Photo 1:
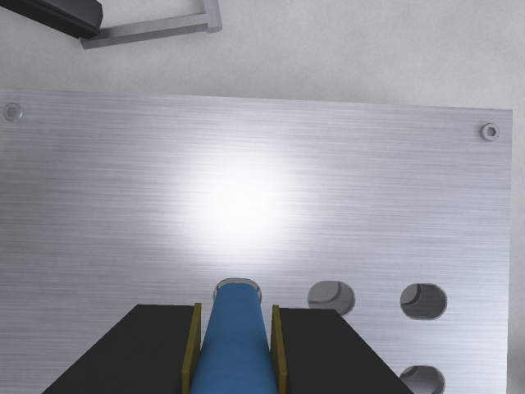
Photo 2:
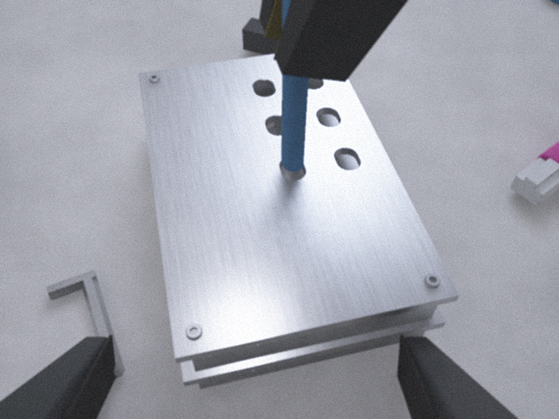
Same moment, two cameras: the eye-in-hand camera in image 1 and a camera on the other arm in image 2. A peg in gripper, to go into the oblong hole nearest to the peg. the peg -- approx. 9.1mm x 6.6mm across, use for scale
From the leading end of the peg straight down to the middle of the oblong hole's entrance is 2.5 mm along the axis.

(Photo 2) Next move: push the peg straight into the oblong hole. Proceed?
Yes. It's lined up and straight, so push it straight in.
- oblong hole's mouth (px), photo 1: (237, 296)
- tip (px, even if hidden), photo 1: (237, 298)
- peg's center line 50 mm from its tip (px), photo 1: (234, 380)
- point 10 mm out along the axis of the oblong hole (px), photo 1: (237, 306)
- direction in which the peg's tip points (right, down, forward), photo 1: [-0.04, 0.02, 1.00]
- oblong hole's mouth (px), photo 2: (292, 168)
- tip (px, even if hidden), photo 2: (292, 162)
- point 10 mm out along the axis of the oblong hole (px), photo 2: (293, 145)
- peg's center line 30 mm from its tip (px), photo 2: (295, 85)
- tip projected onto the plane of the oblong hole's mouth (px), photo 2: (292, 168)
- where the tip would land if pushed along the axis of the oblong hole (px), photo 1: (237, 296)
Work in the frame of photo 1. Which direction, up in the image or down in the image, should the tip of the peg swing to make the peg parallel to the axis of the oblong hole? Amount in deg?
0°
